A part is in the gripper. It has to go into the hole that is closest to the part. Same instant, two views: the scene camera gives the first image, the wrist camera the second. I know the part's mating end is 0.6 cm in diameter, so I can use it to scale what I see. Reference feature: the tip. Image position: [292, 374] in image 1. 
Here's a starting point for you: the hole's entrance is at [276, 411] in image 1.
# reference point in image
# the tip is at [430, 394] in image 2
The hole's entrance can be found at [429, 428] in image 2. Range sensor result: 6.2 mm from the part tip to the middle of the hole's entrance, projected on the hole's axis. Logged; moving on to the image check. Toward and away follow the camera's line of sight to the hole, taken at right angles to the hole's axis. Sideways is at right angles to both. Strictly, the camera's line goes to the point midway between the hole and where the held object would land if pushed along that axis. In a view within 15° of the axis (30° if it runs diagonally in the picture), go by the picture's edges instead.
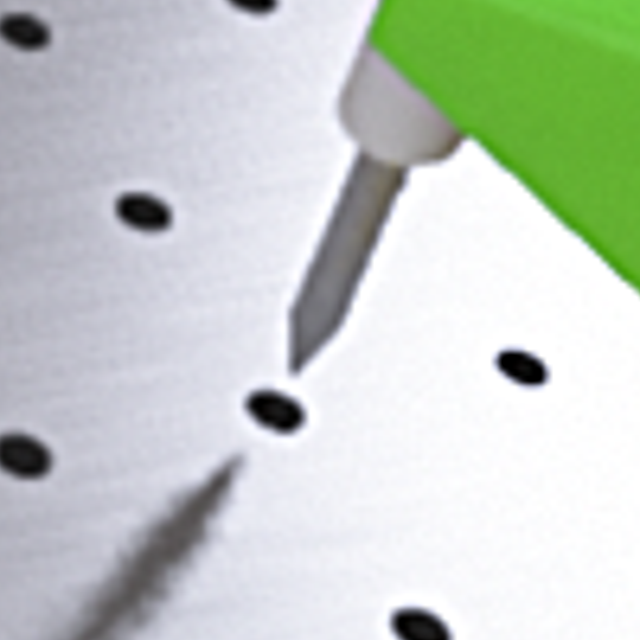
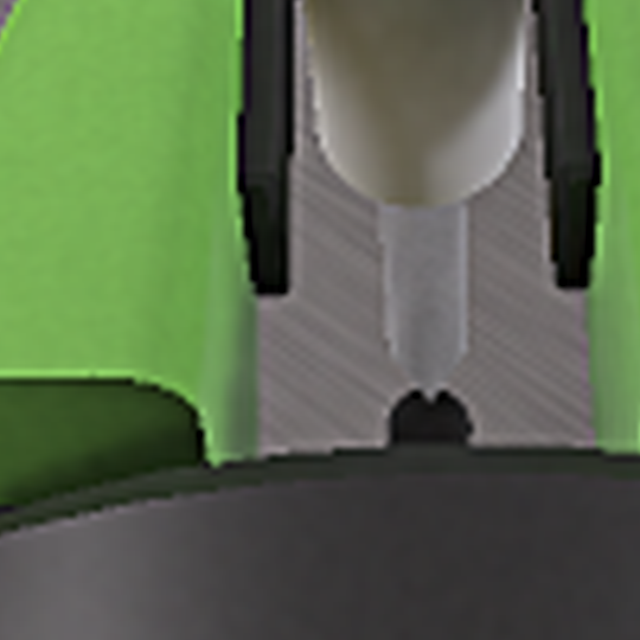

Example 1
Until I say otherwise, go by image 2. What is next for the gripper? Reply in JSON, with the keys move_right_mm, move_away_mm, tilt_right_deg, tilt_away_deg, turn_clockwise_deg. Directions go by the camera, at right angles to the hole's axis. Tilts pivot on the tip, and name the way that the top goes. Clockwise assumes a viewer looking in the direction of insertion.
{"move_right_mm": -0.2, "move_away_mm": 0.0, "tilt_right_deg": 0, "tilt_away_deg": 0, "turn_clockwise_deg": 0}
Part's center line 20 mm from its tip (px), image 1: [344, 252]
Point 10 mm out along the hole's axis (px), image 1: [301, 352]
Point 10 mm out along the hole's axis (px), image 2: [427, 371]
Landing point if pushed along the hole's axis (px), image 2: [431, 429]
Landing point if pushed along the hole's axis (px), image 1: [276, 410]

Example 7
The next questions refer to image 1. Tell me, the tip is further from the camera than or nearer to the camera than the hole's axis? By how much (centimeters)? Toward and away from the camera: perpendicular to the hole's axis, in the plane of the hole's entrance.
0.02 cm further
